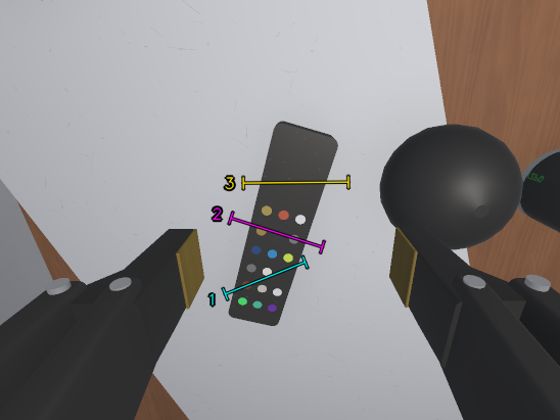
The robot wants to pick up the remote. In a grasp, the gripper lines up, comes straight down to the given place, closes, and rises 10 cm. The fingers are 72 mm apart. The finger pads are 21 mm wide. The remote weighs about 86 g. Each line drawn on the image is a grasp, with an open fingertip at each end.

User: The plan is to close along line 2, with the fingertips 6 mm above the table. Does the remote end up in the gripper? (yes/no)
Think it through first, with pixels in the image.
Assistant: Open fingertips: (230, 218) and (322, 247)
Way in: clear.
The fingers overlap it by 11 mm from their tips.
Width at the pads: 42 mm
Once gripped, the pads press on it head-on.
Weight: about 86 g
Center of mass: (277, 234), 1 mm horizontally from the middle of where it's gripped
The pads can hold that.
Answer: yes
